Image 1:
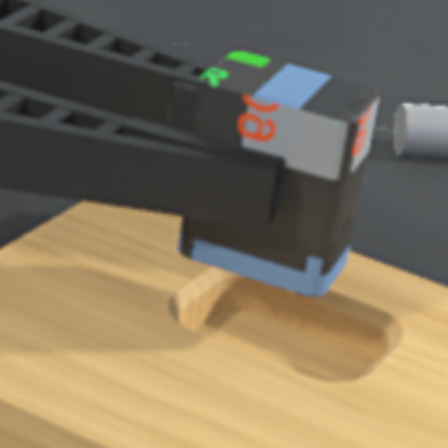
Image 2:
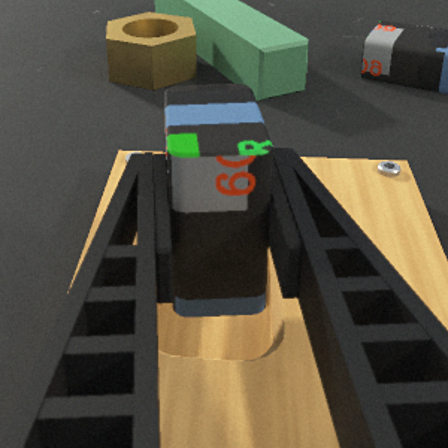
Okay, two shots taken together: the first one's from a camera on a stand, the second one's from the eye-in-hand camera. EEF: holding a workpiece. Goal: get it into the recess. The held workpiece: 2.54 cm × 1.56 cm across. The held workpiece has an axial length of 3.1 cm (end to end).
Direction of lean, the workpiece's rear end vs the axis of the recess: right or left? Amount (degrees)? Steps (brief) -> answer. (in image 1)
Lower end at (262, 257)
30 mm back along its center line: (290, 88)
If it were straight, that would be at (287, 87)
The difference has a component of 3.3 px right
At about 6.5 px/mm, that's 3.3 / 6.5 = 0.5 mm
Its rear end leans asin(0.5 / 30) = 1° that way, so its lower end points left
=> right, 1 degree
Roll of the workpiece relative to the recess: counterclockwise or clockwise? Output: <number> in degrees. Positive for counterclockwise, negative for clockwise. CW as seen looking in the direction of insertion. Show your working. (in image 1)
Across its lower end, its midline runs from (193, 236) to (333, 279)
Matched to the recess, that would run from (198, 232) to (329, 284)
So it's rolled about 8° counterclockwise
=> 8
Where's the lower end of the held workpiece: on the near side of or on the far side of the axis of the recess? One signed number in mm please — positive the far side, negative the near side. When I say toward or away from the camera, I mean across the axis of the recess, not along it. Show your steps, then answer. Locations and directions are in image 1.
Image 1: lower end at (262, 257), recess at (286, 318)
Image 2: lower end at (213, 267), recess at (213, 285)
Let g be the gap along the axis, d the offset away from image 1's camera, and s the offset to the right in image 1
s ≈ -5.4 mm
In image 1 it looks 9.0 mm out along the axis: 0.86 g + 0.51 d + 0.01 s = 9.0
In image 2 it looks 0.0 mm across the axis (right is positive): -0.93 d - 0.36 s = 0.0
Solving: g = 9.3 mm, d = 2.1 mm
=> 2.1
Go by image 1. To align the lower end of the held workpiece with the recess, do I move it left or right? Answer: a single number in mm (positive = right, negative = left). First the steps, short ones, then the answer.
Lower end at (262, 257), recess at (286, 318)
Gap along the axis ≈ 9.3 mm
Pushed straight in, it lands at (255, 307)
Its miss has a component of 32.6 px left
Scale that way ≈ 6.1 px/mm
Offset = 32.6 / 6.1 = 5.3 mm
=> 5.3
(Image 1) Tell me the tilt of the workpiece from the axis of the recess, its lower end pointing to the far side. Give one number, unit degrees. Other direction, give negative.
0
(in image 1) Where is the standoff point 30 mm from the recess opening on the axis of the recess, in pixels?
(312, 152)
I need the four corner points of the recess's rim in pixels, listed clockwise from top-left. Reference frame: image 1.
(166, 312), (235, 259), (403, 323), (344, 384)
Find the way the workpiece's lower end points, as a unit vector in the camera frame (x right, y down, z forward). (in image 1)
[-0.16, 0.90, 0.40]
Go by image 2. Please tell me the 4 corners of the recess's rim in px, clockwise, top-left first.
(165, 232), (269, 237), (274, 355), (143, 345)
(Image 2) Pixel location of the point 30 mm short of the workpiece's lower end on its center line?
(213, 119)
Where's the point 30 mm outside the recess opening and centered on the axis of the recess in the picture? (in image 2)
(213, 152)
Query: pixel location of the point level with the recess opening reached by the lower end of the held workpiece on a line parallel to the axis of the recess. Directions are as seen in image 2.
(213, 307)
